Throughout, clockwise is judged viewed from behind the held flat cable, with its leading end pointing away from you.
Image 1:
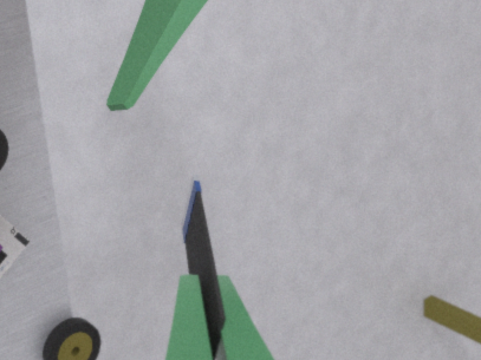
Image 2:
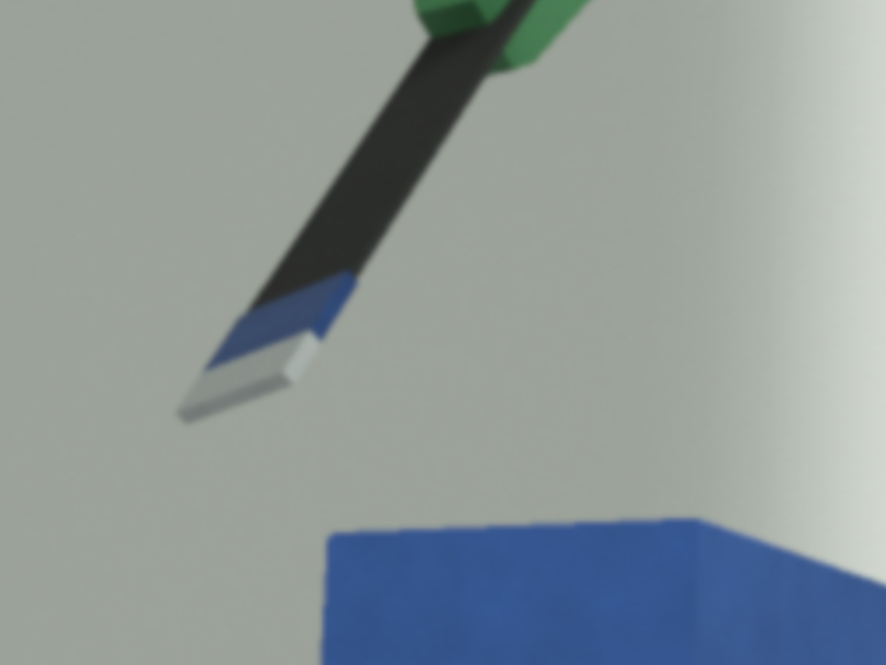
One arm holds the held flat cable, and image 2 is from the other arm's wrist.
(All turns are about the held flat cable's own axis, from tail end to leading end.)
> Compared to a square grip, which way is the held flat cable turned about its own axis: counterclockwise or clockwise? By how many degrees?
Clockwise, 12 deg
